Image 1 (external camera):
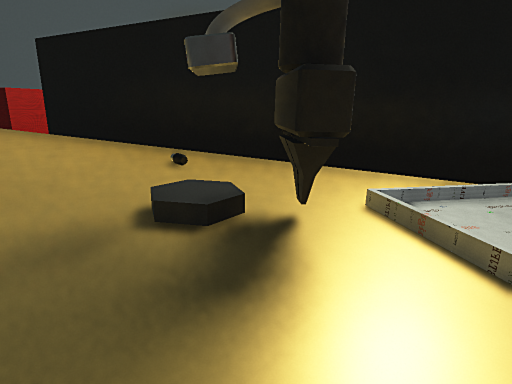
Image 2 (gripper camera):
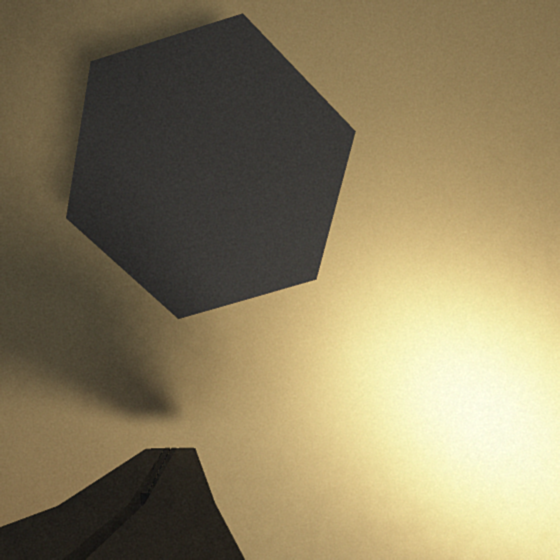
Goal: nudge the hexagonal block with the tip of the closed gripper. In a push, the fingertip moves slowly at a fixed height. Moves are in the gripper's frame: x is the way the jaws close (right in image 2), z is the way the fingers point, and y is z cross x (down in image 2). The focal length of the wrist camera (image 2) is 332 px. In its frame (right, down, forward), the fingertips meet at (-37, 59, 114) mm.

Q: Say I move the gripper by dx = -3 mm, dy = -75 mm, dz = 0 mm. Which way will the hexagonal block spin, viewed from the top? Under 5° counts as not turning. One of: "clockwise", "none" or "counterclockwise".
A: clockwise

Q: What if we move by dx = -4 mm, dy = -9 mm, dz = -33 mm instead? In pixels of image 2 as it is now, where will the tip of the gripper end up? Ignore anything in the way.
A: (107, 508)

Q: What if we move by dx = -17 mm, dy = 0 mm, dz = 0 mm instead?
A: (120, 453)

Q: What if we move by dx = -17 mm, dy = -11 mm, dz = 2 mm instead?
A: (121, 420)

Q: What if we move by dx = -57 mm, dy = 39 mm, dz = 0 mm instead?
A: (20, 554)

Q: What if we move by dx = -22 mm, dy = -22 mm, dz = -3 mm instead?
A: (97, 397)
